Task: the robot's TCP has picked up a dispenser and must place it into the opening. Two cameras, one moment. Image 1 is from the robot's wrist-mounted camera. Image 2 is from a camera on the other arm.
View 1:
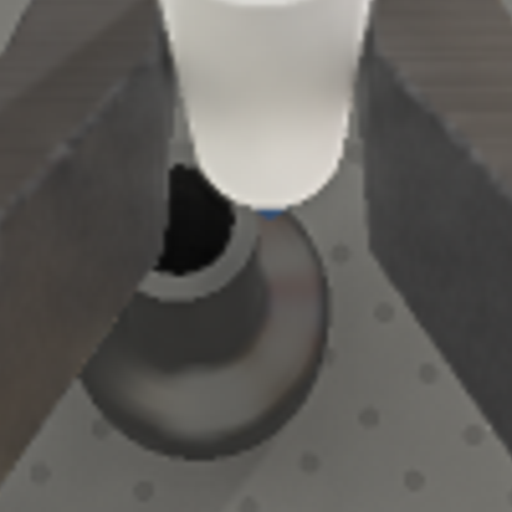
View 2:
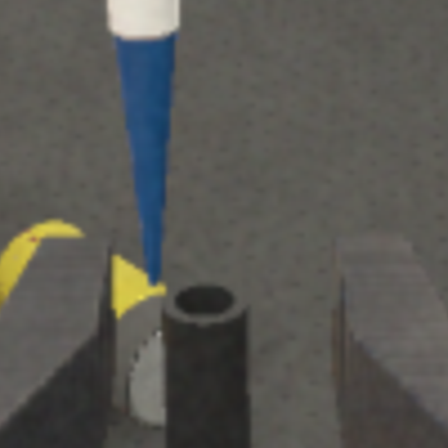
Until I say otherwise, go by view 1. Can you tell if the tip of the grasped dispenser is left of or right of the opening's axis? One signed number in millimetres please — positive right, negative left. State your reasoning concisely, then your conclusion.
Bottom at [270, 208], opening at [178, 219]
Gap along the axis ≈ 3.7 mm
Pushed straight in, it lands at [270, 216]
Its miss has a component of 91.3 px right
Scale that way ≈ 11.68 px/mm
Offset = 91.3 / 11.68 = 7.8 mm
So: +7.8
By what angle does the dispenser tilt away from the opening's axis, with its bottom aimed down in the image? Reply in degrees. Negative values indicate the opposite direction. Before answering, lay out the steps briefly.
Bottom at [270, 208]
50 mm back along its center line: [268, 112]
If it were straight, that would be at [271, 59]
The difference has a component of 52.4 px down in the image
At about 15.31 px/mm, that's 52.4 / 15.31 = 3.4 mm
Its top leans asin(3.4 / 50) = 4° that way, so its bottom points up in the image
So: -4
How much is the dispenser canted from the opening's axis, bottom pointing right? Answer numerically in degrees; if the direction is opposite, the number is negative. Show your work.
Bottom at [270, 208]
50 mm back along its center line: [268, 112]
If it were straight, that would be at [271, 59]
The difference has a component of 3.5 px left
At about 15.67 px/mm, that's 3.5 / 15.67 = 0.2 mm
Its top leans asin(0.2 / 50) = 0° that way
So: 0
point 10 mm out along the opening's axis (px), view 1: [174, 197]
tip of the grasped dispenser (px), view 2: [153, 283]
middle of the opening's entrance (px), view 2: [204, 300]
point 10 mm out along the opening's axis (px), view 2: [203, 244]
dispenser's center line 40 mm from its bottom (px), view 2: [144, 35]
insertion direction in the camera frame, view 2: [0.01, 0.89, 0.46]
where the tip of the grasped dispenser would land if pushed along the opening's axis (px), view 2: [154, 303]
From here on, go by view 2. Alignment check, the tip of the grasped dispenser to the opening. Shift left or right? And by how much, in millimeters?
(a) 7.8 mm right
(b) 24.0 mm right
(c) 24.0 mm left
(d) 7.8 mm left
a
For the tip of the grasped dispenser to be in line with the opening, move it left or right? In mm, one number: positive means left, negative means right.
-7.8
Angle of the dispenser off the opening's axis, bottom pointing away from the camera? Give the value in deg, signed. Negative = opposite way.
-4
